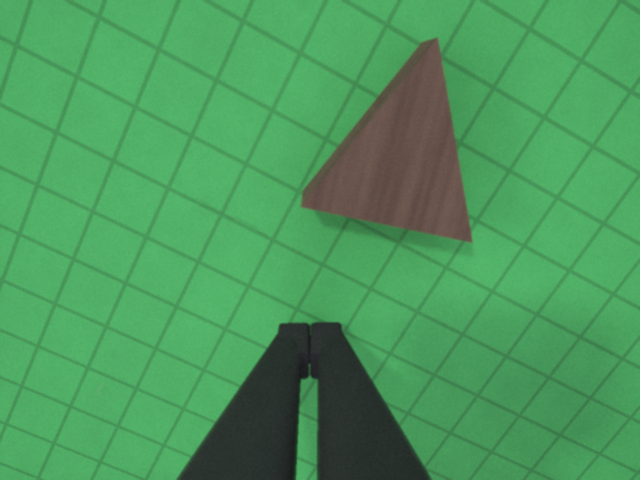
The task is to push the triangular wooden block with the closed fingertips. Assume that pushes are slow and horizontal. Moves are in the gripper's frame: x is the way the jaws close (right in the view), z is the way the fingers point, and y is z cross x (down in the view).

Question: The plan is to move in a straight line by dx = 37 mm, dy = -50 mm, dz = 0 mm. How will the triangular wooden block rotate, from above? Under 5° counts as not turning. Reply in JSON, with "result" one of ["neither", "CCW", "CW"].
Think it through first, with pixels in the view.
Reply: The push goes from [310, 335] to [453, 152].
In the view, it goes mostly up.
The center of mass is at [397, 160].
The push's line passes right of the center of mass.
Pushing up, right of the center of mass, turns it counterclockwise.
Answer: {"result": "CCW"}

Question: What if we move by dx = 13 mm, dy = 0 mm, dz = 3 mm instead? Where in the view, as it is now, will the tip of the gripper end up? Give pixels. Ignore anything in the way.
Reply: [357, 328]

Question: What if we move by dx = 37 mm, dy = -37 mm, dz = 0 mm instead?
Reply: [450, 205]
